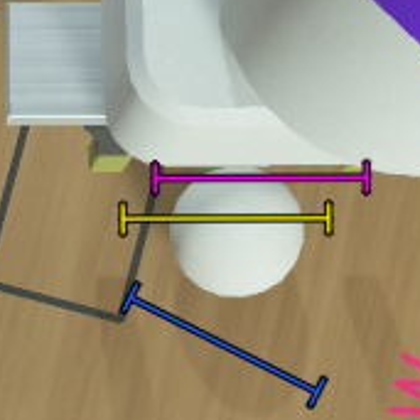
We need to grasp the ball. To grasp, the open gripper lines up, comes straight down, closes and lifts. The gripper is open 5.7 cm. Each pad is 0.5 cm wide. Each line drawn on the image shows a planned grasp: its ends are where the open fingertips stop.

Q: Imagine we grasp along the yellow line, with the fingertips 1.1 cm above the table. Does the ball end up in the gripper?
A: Yes.
